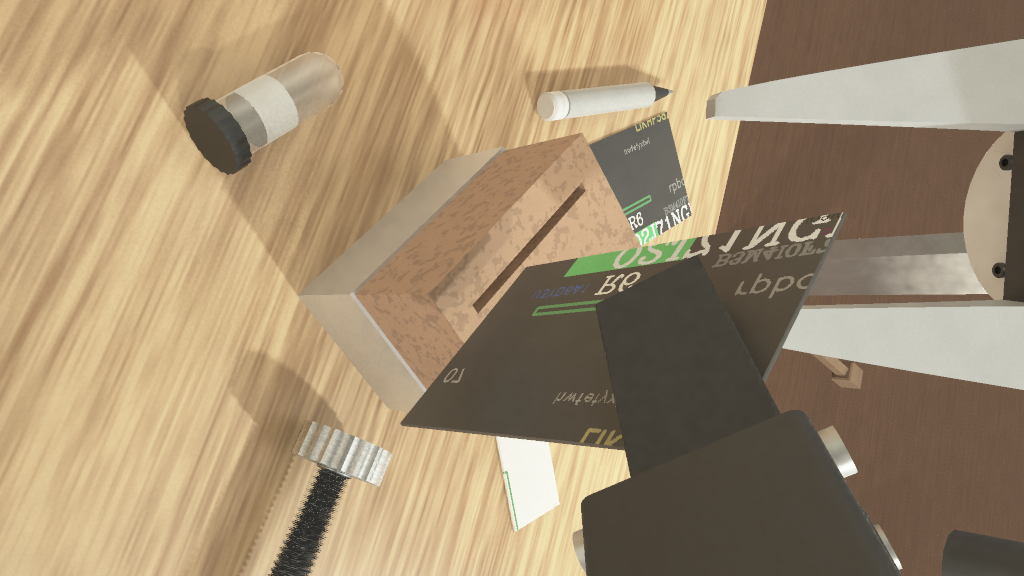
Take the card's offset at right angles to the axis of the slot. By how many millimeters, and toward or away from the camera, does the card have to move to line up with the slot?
30.6 mm away from the camera.
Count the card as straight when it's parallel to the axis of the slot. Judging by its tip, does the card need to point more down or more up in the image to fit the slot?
up
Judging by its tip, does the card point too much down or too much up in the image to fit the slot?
down
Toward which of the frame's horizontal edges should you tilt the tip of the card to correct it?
Toward the top edge
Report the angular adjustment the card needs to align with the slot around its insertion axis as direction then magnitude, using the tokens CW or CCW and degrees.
CW 2
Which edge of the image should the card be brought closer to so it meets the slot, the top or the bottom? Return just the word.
top
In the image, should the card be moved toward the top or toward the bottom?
Top
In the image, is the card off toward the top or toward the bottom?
Bottom
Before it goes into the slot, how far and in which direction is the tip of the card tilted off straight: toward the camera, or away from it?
3° away from the camera
